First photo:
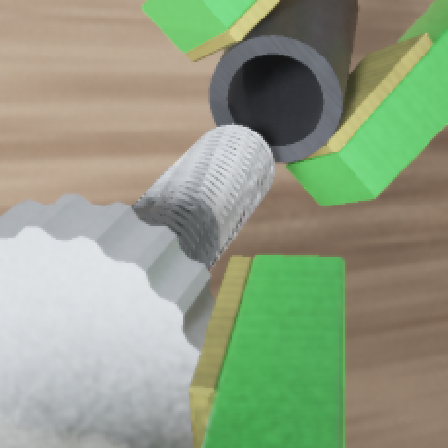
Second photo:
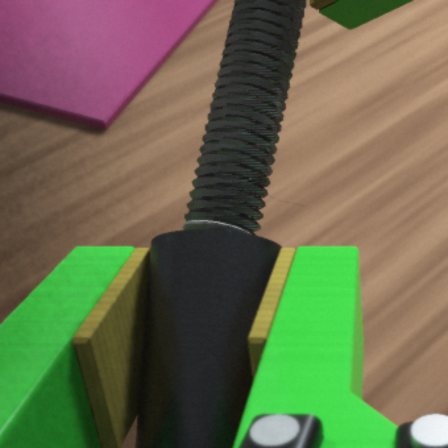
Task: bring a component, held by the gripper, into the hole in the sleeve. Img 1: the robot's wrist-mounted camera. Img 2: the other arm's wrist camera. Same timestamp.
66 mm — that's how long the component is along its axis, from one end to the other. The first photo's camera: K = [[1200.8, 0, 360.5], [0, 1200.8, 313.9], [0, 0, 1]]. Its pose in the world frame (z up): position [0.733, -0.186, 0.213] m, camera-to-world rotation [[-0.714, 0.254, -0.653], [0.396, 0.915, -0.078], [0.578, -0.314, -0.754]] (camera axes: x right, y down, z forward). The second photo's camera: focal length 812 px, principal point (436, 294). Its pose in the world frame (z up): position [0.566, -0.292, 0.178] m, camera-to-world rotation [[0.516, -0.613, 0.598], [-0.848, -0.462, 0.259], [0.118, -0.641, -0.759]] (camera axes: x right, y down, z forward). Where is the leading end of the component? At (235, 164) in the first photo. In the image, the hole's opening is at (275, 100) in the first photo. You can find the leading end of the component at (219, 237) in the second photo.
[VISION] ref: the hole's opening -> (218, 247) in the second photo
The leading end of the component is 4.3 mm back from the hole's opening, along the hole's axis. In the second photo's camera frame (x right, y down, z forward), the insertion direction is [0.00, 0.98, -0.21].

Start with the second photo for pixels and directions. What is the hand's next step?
Swing the component's rear end 8 degrees left, pivoting on its tip. Shift the component 10 mm closer to the camera. Then slide it straight in.
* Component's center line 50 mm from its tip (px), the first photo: (113, 307)
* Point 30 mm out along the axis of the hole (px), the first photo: (247, 189)
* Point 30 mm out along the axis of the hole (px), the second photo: (230, 58)
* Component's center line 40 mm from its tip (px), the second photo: (268, 12)
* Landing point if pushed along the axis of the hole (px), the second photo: (218, 263)
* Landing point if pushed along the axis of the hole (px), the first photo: (239, 152)
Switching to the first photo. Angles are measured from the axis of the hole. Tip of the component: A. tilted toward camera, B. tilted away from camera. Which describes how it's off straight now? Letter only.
B
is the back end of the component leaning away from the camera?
no
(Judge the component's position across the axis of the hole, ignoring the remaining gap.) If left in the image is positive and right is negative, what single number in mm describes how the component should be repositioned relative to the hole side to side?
-2 mm
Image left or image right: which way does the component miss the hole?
Image left
